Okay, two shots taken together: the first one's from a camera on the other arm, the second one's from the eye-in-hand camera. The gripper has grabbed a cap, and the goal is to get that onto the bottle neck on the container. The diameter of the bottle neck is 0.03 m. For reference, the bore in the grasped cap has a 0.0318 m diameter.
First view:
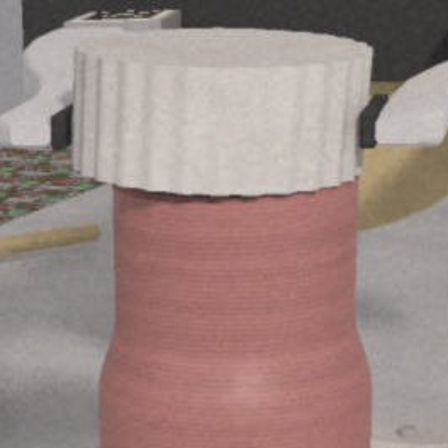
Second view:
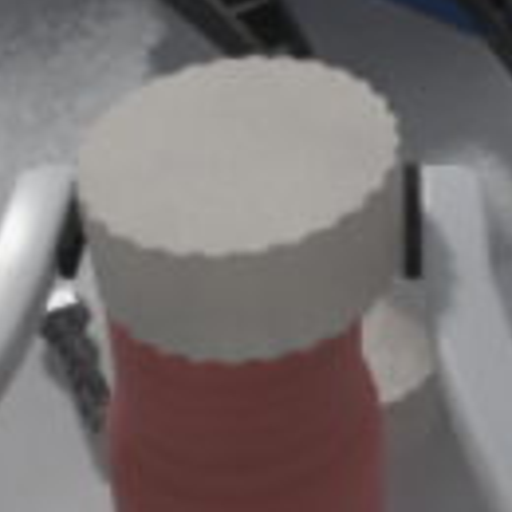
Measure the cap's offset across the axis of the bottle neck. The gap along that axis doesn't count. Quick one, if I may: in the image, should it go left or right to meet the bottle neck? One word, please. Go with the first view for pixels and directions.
right
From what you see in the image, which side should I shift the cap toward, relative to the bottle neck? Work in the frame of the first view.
The right
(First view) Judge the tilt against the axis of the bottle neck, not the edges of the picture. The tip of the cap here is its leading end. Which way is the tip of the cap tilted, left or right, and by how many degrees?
Left, 3 degrees
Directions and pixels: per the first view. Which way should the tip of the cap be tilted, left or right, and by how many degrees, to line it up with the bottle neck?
Right, 3 degrees
